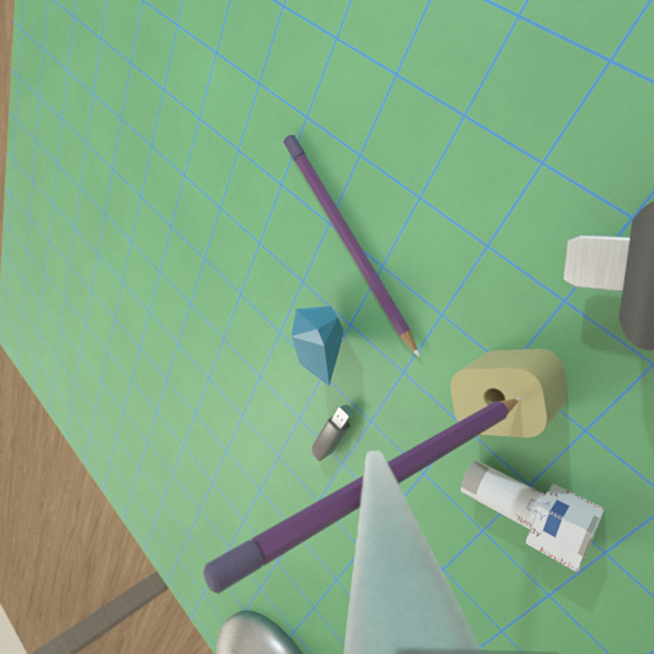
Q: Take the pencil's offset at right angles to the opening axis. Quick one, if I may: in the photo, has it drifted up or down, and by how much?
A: Up, 3 mm

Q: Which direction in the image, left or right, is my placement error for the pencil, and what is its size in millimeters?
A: Right, 11 mm

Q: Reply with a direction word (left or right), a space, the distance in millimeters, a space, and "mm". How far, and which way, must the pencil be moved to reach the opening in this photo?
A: left 11 mm

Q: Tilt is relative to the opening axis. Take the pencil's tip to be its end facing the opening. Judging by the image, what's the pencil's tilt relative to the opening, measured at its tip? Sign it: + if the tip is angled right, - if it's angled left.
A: 10.9°

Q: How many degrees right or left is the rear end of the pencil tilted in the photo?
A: 10.9° left.
